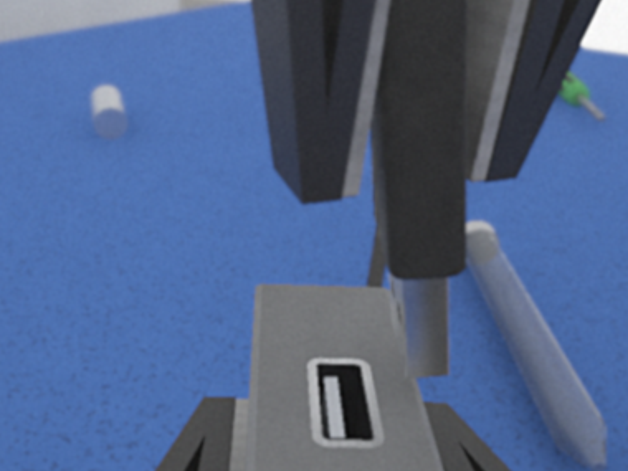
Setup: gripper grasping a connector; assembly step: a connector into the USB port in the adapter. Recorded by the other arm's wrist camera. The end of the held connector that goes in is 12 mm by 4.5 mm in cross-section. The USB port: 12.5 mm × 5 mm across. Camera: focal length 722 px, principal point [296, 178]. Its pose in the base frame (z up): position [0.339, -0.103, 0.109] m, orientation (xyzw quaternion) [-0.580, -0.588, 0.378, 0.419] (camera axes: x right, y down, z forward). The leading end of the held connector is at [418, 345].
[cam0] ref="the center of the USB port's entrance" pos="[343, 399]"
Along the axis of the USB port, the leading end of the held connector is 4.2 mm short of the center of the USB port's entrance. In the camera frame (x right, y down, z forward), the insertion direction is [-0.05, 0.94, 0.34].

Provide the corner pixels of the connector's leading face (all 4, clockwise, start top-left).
[390, 317], [429, 314], [450, 377], [405, 380]
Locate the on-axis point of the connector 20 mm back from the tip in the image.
[414, 169]
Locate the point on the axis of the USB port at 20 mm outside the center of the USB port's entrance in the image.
[358, 221]
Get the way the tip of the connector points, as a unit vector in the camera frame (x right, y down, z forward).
[0.08, 0.94, 0.34]
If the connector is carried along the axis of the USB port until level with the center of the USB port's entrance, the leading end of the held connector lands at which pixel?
[414, 377]
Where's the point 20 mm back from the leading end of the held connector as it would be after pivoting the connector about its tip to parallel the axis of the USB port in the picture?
[440, 168]
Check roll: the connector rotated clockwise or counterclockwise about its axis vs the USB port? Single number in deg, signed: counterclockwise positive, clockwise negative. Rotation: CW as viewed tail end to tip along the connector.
-2
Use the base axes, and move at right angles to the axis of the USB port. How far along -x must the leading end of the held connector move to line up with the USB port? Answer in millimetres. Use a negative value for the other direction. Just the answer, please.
-4.0
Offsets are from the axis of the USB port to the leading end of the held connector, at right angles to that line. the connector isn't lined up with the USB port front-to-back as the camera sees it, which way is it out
back, away from the camera
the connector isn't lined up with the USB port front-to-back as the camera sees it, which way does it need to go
forward, toward the camera
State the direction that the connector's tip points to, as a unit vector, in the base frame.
[0.03, 0.13, -0.99]
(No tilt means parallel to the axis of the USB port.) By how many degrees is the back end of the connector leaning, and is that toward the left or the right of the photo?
7°, toward the left.
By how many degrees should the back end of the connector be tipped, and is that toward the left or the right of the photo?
7°, toward the right.
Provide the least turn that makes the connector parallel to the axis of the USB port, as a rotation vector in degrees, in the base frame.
[-7, 0, 0]
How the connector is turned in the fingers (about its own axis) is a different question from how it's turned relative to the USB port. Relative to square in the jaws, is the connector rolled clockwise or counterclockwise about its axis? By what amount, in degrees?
23° clockwise
